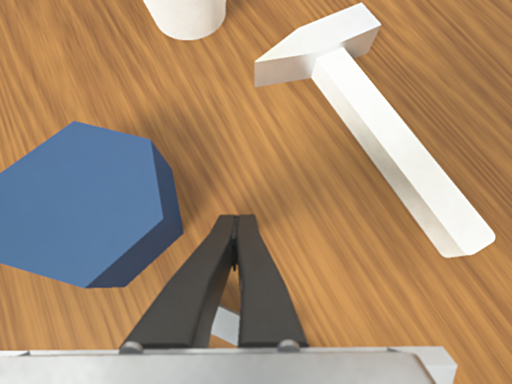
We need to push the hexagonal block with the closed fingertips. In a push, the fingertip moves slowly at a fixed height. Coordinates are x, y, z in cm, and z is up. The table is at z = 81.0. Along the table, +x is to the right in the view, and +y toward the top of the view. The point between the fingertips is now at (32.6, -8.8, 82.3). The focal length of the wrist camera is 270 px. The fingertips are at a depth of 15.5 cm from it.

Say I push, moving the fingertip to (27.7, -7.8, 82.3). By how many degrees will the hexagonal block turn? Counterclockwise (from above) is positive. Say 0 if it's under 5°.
0

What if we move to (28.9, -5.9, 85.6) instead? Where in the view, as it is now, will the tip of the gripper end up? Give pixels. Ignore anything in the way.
(160, 157)

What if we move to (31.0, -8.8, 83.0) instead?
(207, 226)

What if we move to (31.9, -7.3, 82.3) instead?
(225, 204)

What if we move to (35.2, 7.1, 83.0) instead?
(277, 14)

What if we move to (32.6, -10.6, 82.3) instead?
(236, 261)

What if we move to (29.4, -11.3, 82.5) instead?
(177, 274)
